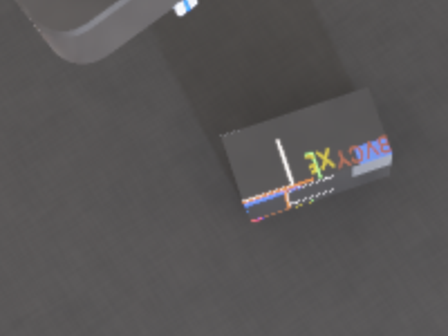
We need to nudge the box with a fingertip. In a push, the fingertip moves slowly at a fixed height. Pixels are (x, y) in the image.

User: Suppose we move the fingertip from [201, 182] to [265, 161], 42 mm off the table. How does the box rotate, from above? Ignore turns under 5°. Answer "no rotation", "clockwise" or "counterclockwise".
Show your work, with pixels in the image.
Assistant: In the image, it goes mostly right.
The center of mass is at [308, 156]. Projected to the push's height, it's at [307, 148].
The push's line passes through the center of mass.
Pushing right, through the center of mass, slides it with almost no turn.
Answer: no rotation
